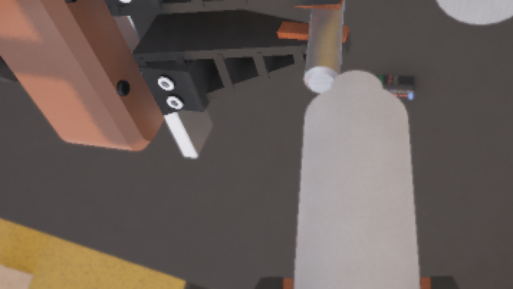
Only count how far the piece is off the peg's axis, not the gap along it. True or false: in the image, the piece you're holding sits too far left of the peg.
False
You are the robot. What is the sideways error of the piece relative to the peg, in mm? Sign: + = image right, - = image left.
+8.8 mm
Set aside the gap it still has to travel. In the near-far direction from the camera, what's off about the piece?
It's too near the camera.
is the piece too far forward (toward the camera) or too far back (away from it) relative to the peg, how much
too far forward, 1.2 mm
